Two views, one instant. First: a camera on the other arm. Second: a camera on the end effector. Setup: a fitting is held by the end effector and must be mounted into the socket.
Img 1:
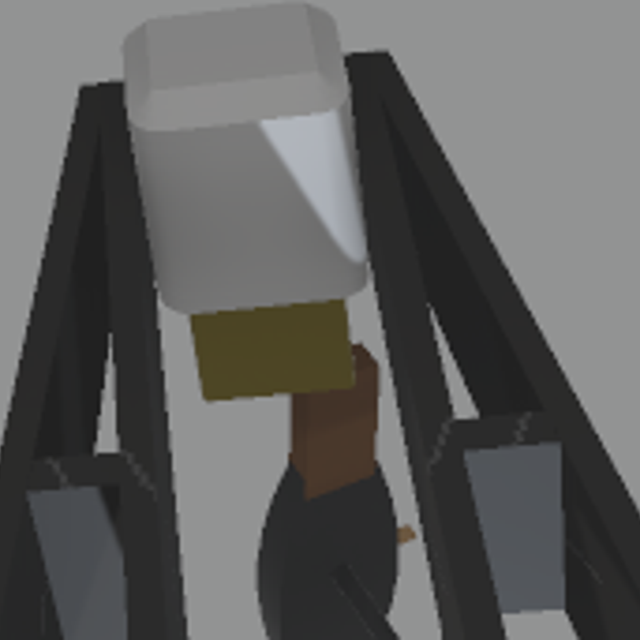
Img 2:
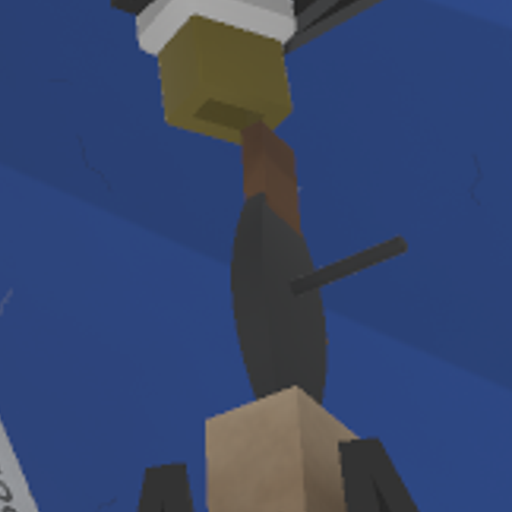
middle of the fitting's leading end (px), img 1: (336, 364)
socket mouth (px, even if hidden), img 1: (273, 354)
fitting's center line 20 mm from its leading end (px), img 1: (326, 596)
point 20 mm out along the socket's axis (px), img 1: (304, 573)
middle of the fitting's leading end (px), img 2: (267, 139)
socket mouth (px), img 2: (229, 116)
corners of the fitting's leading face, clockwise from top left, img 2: (240, 128), (261, 118), (294, 150), (273, 160)
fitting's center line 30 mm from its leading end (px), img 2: (289, 451)
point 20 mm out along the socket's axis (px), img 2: (259, 324)
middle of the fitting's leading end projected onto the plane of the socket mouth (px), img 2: (265, 126)
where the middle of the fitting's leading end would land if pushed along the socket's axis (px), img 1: (334, 348)
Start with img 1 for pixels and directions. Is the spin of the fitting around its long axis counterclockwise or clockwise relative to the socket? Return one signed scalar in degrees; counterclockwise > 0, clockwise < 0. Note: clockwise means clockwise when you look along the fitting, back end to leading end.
-24
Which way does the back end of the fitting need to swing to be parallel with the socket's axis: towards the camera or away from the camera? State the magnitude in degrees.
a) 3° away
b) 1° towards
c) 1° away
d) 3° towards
a
